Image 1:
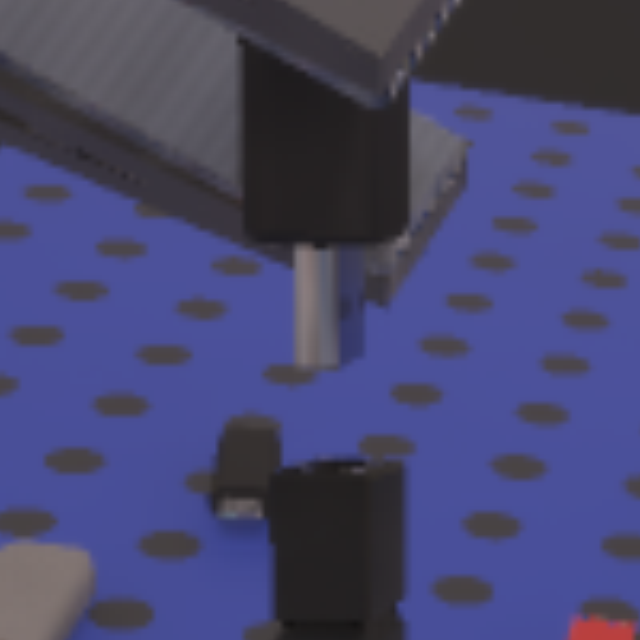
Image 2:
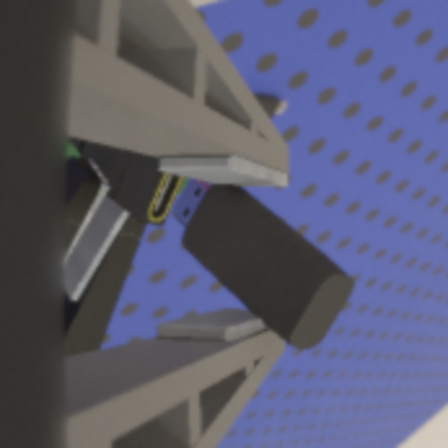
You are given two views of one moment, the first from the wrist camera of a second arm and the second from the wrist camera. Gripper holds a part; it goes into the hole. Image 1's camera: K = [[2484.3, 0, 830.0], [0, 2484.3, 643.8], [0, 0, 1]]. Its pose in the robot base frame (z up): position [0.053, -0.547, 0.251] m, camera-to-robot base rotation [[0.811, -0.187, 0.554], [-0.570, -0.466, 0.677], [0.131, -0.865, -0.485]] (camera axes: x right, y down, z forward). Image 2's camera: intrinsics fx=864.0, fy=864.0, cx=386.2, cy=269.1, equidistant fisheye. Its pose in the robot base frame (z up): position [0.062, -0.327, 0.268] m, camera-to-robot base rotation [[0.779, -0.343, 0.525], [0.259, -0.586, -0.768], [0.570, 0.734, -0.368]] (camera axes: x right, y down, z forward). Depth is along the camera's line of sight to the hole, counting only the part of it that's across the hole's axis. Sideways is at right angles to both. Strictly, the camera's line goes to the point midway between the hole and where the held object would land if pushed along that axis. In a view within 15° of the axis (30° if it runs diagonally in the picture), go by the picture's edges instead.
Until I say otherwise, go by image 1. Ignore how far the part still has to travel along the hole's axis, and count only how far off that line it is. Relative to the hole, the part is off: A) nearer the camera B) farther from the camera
B
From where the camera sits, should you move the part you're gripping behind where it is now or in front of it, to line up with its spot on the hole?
In front
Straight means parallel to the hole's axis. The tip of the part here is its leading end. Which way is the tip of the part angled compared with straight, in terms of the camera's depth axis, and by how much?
Away from the camera, 6.0°
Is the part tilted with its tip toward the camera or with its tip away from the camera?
It's tilted 6.0° with its tip away from the camera.
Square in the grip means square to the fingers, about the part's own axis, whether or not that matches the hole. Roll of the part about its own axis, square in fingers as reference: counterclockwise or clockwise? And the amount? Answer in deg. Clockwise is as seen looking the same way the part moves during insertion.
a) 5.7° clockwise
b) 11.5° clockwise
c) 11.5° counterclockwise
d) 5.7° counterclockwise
b
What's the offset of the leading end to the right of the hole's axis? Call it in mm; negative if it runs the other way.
-1
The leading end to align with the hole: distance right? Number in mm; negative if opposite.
1
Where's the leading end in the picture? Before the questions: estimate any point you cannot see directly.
(330, 363)
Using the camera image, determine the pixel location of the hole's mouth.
(340, 464)
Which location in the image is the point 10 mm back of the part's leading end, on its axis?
(328, 181)
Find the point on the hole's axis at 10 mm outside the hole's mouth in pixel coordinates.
(340, 282)
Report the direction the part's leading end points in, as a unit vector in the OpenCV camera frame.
[-0.04, 0.97, 0.24]
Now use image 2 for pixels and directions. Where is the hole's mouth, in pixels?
(165, 194)
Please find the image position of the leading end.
(186, 193)
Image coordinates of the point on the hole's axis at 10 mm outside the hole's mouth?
(201, 218)
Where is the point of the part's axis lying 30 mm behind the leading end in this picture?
(306, 298)
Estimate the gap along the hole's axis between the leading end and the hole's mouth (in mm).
6 mm
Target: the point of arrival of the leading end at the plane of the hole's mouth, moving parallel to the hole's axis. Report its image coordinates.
(166, 181)
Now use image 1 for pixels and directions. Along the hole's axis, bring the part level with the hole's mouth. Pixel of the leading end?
(331, 461)
